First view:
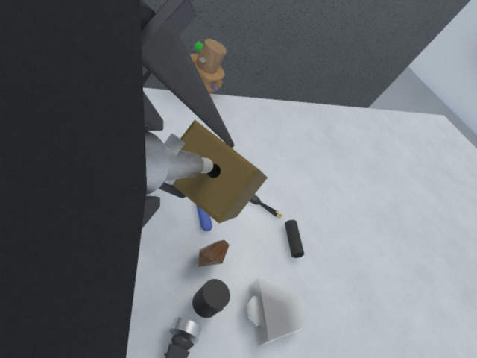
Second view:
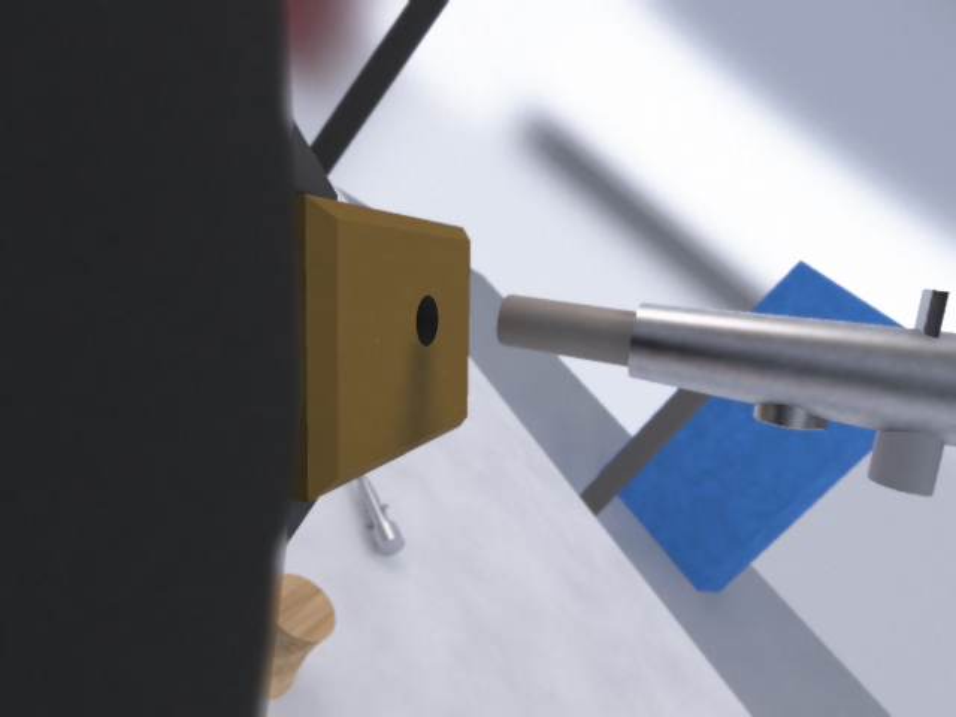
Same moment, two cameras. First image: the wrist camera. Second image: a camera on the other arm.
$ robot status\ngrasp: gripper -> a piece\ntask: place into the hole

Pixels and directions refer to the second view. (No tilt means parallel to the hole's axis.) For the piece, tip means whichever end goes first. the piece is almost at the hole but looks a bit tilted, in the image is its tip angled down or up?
its tip is angled up.

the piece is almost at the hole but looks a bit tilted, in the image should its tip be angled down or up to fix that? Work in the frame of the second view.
its tip should be angled down.

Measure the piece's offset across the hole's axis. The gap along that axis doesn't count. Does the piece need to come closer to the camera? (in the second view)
No.
